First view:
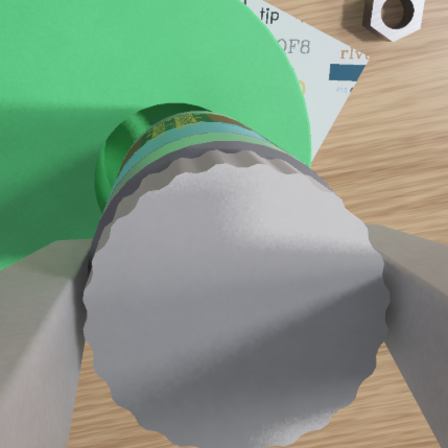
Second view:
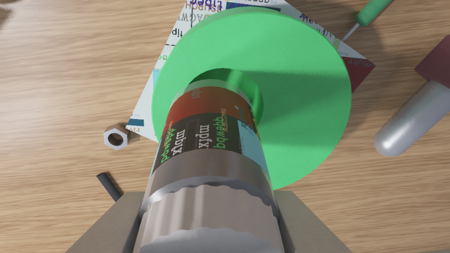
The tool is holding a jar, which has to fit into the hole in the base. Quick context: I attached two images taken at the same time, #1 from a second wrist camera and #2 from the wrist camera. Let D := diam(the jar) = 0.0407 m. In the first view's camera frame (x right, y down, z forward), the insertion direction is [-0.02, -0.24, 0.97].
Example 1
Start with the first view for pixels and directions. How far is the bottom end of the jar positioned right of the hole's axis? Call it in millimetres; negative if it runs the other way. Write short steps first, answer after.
Leading end at (197, 190), hole at (174, 182)
Gap along the axis ≈ 8.7 mm
Pushed straight in, it lands at (195, 181)
Its miss has a component of 21.1 px right
Scale that way ≈ 3.71 px/mm
Offset = 21.1 / 3.71 = 5.7 mm
So: +5.7

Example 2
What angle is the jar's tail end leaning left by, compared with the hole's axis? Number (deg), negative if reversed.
-1

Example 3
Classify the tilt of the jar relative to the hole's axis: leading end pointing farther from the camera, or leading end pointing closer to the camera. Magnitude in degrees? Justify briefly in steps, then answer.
If it were straight, the jar would be seen about 16° from end-on
It's seen about 12° from end-on
Its tail end leans 16 - 12 = 4° closer to the camera, so its leading end points farther from the camera
So: farther, 4°

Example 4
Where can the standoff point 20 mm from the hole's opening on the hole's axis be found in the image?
(176, 204)

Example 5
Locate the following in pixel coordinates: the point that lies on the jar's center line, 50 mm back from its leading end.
(216, 249)

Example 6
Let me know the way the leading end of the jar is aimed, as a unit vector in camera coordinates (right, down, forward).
[-0.03, -0.16, 0.99]

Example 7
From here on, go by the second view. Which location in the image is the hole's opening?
(222, 108)

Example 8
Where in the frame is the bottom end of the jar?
(211, 116)

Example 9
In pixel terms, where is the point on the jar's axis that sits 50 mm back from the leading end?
(210, 192)

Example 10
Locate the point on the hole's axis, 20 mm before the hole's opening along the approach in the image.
(223, 127)

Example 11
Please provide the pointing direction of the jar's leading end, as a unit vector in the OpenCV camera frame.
[-0.03, -0.54, 0.84]

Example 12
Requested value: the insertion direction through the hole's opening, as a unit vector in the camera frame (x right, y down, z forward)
[-0.04, -0.48, 0.88]

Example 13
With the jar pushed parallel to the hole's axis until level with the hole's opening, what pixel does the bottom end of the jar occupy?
(211, 108)
